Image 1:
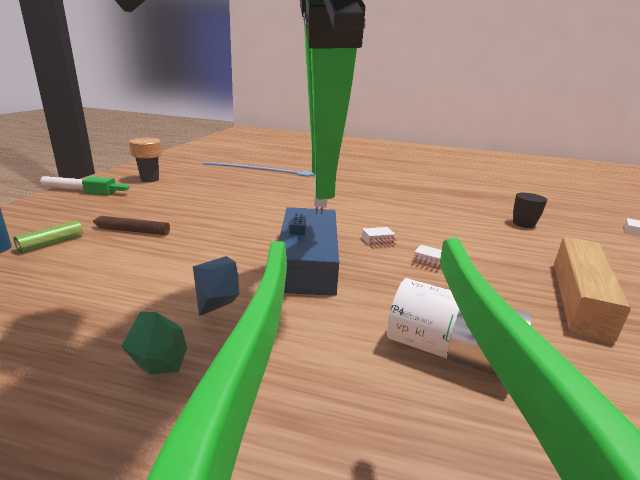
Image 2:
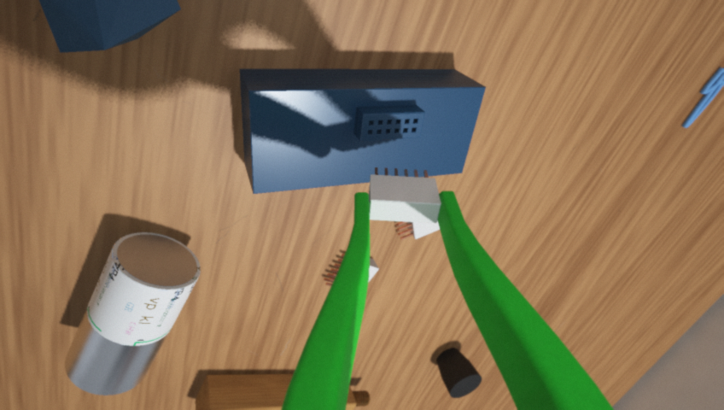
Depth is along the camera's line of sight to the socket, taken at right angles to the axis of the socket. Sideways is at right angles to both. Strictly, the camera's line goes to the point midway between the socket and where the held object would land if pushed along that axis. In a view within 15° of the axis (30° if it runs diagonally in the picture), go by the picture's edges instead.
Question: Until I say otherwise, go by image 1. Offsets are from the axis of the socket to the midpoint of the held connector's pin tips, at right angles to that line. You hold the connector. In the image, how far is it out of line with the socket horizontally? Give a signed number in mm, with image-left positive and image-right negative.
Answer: -13.5 mm
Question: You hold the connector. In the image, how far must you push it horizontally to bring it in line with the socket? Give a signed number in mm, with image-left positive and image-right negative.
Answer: +13.5 mm
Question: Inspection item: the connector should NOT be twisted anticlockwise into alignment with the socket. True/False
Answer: True
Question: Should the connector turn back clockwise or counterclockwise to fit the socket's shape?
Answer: clockwise
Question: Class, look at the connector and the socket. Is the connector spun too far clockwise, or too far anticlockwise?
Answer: anticlockwise
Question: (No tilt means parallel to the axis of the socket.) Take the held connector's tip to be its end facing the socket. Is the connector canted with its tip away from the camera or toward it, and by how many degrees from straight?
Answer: Tip away from the camera, 21°
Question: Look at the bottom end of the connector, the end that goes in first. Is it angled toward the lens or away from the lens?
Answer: away
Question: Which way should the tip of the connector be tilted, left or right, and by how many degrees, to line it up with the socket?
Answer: Right, 4 degrees
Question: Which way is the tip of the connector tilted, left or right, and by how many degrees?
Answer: Left, 4 degrees
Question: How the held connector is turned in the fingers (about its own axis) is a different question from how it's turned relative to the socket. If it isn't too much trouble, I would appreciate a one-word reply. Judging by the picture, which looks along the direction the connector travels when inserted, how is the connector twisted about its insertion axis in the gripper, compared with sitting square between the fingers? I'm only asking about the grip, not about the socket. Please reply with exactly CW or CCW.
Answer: CW
